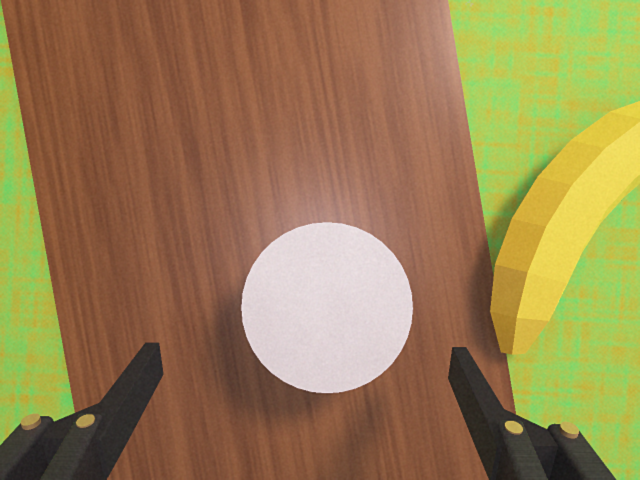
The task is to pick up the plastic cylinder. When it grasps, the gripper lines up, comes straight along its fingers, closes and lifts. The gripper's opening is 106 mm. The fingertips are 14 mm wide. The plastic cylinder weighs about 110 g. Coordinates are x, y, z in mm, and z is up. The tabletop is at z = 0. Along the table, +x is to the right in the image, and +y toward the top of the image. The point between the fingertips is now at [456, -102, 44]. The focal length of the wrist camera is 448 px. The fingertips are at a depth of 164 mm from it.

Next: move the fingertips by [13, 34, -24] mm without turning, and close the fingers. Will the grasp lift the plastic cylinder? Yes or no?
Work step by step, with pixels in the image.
Open fingertips: [212, 262] and [465, 265]
Their height above the table: 20 mm
Way in: clear.
The fingers overlap it by 22 mm from their tips.
Width at the pads: 64 mm
Once gripped, the pads press on it about 5° from head-on.
Weight: about 110 g
Center of mass: [326, 300]
The pads can hold that.
Answer: Yes
